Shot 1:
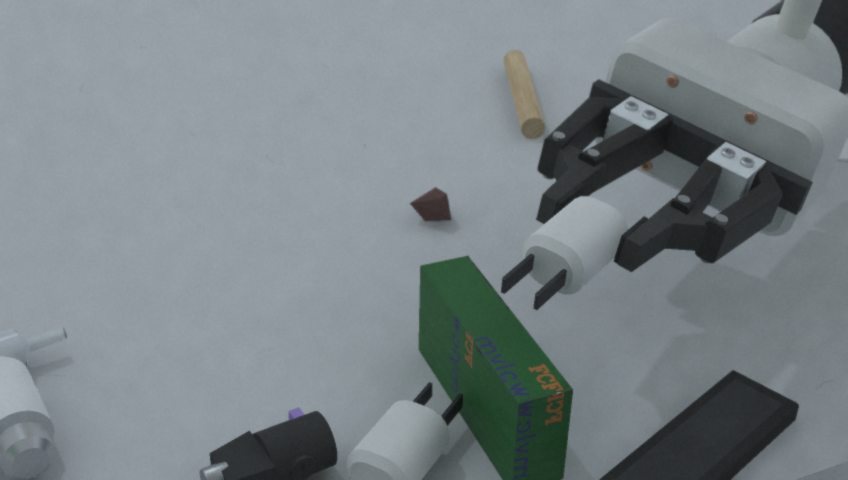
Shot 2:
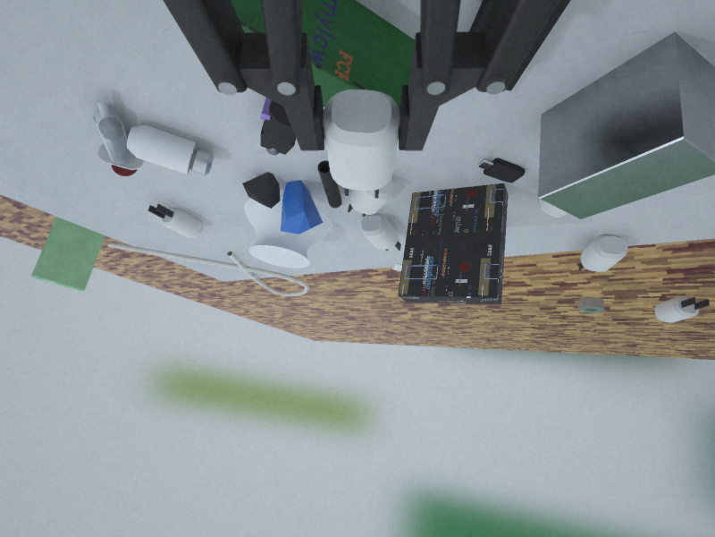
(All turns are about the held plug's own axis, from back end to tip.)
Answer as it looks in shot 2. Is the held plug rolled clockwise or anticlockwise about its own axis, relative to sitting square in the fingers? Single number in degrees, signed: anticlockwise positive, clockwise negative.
-5.0

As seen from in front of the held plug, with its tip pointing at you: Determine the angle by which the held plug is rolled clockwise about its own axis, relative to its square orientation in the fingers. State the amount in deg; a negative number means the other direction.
-5.0

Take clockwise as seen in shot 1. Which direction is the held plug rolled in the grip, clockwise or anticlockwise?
anticlockwise
